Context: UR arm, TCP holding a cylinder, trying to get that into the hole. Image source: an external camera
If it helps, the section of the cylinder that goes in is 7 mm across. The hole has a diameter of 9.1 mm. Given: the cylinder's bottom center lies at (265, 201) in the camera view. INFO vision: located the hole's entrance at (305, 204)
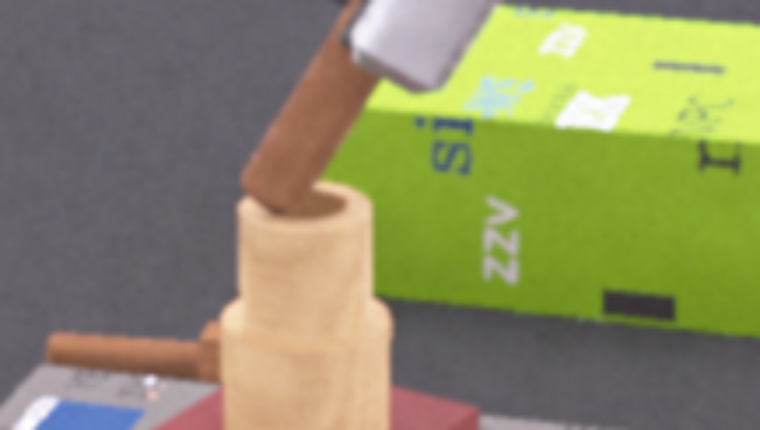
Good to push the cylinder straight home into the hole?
No. Tilt the cylinder's upper end 32.0° to the left and 2.9° nearer to the camera, pivoting on its bottom. Move the cylinder 4.1 mm to the right and 2.9 mm further from the camera. Then slide it straight in.
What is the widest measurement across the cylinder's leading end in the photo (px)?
49
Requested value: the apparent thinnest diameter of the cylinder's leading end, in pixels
13
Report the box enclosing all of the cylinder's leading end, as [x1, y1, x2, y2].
[244, 187, 285, 215]
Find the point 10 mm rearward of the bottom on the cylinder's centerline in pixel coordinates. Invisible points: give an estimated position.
(316, 120)
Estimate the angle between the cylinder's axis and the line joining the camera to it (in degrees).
74.6
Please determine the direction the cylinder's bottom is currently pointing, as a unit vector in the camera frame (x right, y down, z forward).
[-0.50, 0.76, 0.41]
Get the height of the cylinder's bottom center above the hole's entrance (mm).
1.5
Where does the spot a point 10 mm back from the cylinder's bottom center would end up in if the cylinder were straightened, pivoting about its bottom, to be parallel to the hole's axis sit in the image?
(264, 108)
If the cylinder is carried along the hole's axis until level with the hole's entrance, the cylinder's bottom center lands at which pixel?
(265, 215)
